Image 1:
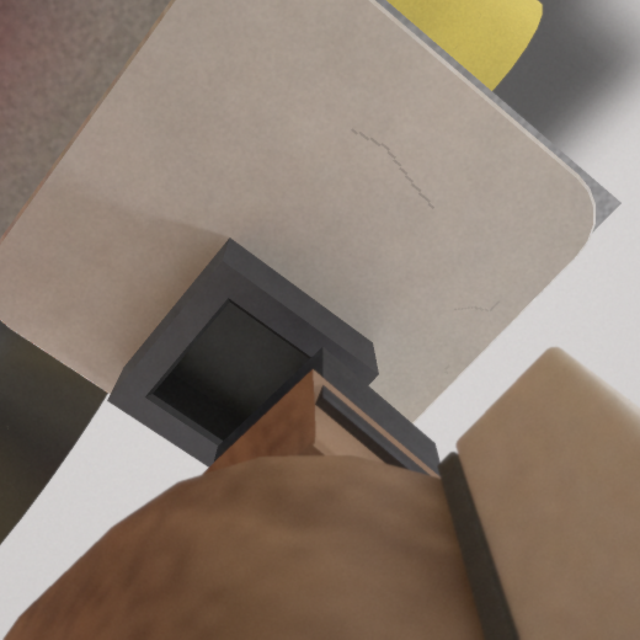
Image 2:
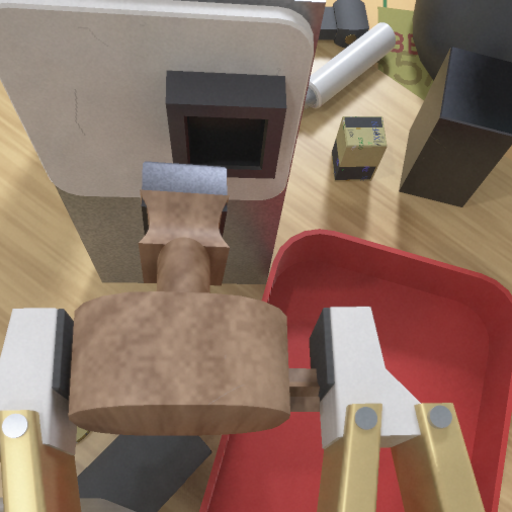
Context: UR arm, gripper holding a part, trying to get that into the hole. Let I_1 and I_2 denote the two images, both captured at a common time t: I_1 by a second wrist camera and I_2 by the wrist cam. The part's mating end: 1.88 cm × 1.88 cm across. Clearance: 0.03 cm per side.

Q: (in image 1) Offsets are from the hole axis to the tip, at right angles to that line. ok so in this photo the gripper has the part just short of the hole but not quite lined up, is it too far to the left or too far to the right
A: too far to the right
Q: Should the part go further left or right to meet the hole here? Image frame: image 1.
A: left
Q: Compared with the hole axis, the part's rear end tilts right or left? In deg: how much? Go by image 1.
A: 1 deg left
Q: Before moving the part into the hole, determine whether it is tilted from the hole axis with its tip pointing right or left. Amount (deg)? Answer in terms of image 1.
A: 1 deg right
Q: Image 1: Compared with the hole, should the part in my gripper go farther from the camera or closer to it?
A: It should go farther from the camera.
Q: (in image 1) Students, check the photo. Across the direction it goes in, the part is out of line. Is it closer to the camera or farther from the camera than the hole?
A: Closer
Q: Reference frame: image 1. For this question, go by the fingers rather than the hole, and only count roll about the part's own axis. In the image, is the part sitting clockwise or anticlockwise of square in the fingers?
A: clockwise
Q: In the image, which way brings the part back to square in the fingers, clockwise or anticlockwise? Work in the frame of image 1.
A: anticlockwise
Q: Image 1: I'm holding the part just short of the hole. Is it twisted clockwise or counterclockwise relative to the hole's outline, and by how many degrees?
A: Clockwise, 4 degrees.
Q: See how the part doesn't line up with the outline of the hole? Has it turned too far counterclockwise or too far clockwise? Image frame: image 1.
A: clockwise
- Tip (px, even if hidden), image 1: [325, 440]
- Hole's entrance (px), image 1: [242, 387]
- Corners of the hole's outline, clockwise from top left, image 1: [229, 304], [333, 378], [254, 465], [151, 396]
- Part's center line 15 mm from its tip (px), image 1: [326, 531]
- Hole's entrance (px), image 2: [225, 145]
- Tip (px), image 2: [184, 185]
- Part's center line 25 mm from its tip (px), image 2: [183, 281]
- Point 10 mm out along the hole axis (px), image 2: [226, 178]
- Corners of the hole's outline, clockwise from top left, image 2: [186, 118], [265, 121], [259, 168], [190, 166]
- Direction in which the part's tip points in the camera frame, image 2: [-0.03, -0.97, 0.24]
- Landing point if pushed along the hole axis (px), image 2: [185, 125]
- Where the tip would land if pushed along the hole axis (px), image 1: [322, 366]
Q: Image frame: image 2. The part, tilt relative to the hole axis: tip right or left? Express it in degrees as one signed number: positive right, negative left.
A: 0
